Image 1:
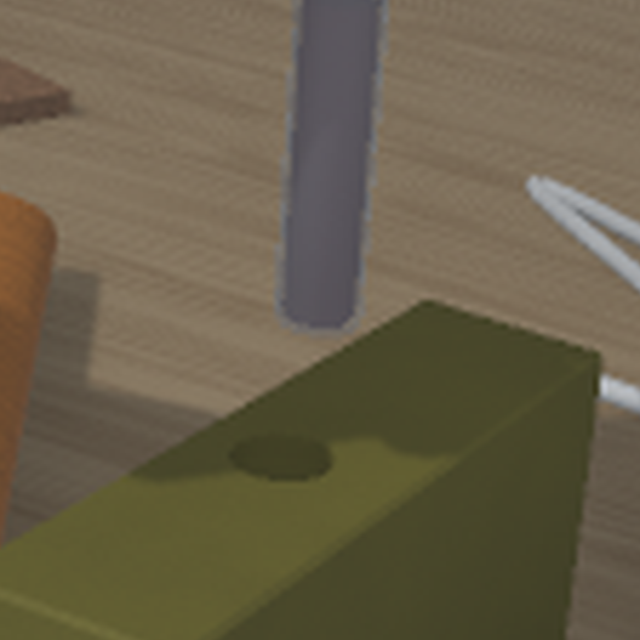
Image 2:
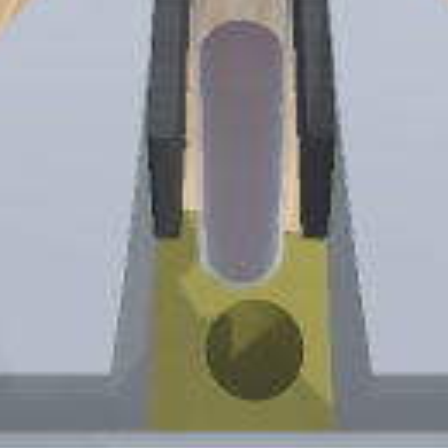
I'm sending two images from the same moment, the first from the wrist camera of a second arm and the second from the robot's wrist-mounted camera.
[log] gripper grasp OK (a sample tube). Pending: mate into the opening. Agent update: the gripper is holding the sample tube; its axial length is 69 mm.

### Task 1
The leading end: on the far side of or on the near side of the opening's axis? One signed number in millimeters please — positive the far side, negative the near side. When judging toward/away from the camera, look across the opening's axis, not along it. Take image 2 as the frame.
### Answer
3

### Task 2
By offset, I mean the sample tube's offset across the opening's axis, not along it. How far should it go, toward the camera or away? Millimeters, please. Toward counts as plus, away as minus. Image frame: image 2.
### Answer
+3 mm

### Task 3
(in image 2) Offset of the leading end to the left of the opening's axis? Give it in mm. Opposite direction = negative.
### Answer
2

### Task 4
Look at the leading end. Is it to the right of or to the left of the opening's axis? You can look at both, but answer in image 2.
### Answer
Left

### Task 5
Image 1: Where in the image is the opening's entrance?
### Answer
(282, 457)

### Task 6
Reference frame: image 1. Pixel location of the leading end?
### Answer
(317, 321)

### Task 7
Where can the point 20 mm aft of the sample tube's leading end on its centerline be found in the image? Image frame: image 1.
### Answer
(329, 158)

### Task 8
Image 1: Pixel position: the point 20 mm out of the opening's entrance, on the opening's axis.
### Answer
(292, 303)

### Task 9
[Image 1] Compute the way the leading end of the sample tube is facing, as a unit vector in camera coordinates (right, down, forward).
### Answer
[-0.15, 0.88, 0.45]

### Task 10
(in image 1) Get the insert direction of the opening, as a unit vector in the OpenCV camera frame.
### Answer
[-0.14, 0.88, 0.45]

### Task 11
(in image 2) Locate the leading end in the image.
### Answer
(241, 255)

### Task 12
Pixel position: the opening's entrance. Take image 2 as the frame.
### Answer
(254, 348)

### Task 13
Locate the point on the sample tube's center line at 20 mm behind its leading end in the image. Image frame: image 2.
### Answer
(241, 158)

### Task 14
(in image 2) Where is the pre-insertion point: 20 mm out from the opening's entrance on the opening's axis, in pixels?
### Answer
(255, 266)

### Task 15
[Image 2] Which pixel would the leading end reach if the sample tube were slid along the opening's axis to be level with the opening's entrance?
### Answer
(241, 327)

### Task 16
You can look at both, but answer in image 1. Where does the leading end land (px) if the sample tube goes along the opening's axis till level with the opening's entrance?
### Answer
(308, 456)

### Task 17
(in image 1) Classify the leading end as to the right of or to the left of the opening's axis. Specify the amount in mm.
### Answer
Right, 3 mm

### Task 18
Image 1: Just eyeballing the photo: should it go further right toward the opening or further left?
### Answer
It should go further left.
